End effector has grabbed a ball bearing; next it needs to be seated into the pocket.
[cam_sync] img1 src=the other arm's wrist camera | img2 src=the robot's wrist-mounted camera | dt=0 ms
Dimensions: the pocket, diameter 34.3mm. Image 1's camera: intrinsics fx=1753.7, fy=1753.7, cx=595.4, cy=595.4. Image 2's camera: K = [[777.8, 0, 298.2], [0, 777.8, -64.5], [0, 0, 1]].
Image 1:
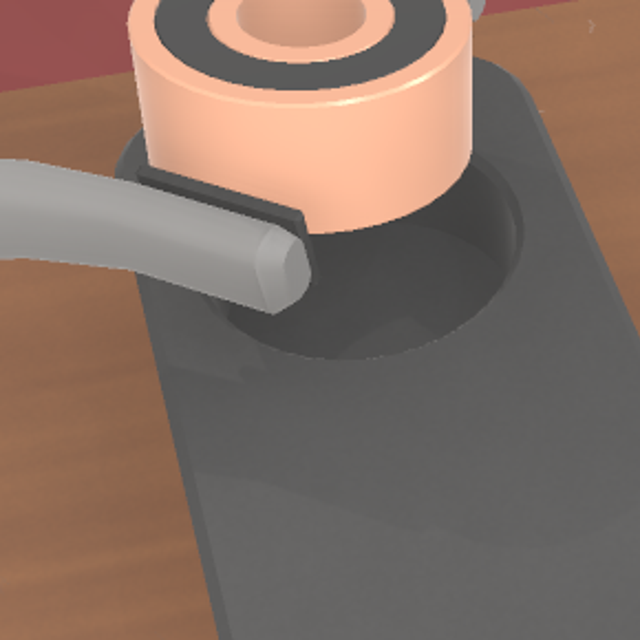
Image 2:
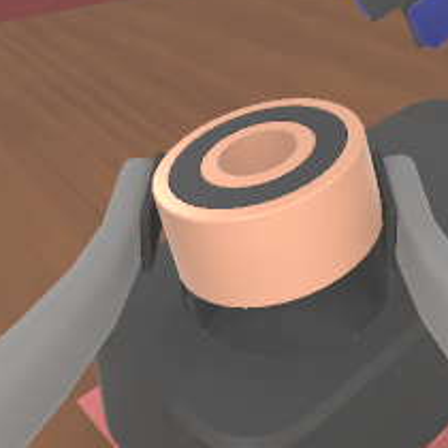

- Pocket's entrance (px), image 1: x=357, y=236
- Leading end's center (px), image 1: x=311, y=139
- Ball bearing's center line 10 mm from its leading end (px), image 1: x=304, y=51
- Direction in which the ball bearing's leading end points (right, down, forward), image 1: [-0.05, 0.69, 0.73]
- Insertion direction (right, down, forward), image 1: [0.01, 0.57, 0.82]
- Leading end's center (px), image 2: x=279, y=229
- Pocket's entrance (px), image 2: x=290, y=272
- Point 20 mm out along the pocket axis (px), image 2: x=280, y=165
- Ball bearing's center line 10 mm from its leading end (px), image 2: x=264, y=174
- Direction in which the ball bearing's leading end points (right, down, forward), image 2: [0.24, 0.94, 0.24]
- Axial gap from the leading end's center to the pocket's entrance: 11.3 mm
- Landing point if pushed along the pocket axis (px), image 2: x=285, y=290
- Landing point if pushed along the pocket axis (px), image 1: x=326, y=220

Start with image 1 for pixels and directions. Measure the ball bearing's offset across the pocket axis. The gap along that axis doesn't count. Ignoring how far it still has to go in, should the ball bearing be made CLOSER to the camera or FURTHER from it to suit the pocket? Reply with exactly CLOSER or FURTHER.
CLOSER

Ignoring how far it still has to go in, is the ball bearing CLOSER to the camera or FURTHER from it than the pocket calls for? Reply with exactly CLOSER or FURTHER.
FURTHER

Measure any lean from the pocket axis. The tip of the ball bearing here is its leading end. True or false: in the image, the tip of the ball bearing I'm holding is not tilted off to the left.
False

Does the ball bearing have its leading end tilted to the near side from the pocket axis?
Yes

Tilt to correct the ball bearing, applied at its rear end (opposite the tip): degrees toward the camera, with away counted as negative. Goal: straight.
8°

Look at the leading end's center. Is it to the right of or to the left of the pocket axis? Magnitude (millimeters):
Left, 2.9 mm

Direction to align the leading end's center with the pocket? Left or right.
Right
